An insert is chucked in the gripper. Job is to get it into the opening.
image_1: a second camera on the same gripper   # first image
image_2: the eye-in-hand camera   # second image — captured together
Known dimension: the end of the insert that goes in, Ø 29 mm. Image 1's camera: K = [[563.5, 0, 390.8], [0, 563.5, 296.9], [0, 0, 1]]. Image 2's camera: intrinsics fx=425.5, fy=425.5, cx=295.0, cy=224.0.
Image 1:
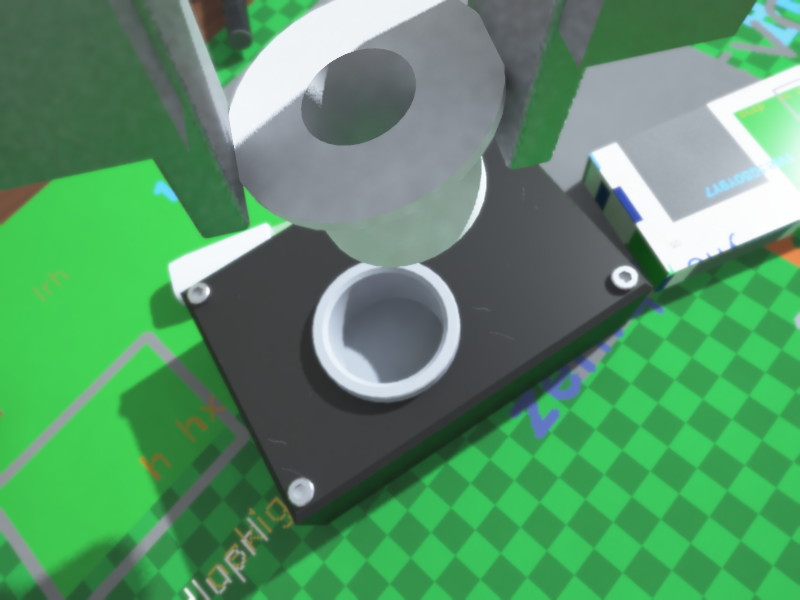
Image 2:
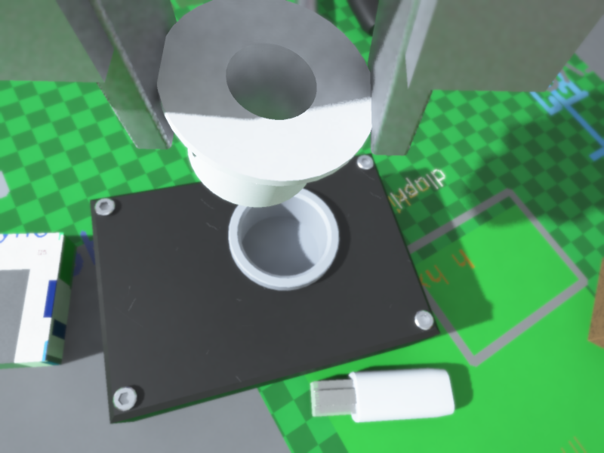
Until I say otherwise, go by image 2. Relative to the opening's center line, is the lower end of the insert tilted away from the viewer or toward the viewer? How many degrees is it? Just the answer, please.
2° away
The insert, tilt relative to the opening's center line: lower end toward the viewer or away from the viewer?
Away
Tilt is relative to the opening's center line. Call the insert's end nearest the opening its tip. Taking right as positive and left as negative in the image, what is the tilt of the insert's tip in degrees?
-7°
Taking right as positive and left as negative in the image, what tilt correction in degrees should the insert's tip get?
7°
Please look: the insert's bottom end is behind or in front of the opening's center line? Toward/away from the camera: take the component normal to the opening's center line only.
In front
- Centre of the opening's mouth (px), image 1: (384, 324)
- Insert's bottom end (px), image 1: (401, 190)
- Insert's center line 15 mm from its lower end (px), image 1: (375, 135)
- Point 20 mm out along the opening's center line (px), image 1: (370, 295)
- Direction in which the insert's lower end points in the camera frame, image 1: [0.27, 0.38, 0.89]
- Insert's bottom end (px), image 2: (253, 148)
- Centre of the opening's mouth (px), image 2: (284, 232)
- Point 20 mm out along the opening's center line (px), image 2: (291, 207)
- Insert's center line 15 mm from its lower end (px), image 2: (264, 109)
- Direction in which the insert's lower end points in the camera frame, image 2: [-0.23, 0.34, 0.91]
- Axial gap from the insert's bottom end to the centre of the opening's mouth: 53.1 mm
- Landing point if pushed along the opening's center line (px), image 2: (248, 236)
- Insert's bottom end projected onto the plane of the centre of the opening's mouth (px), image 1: (427, 302)
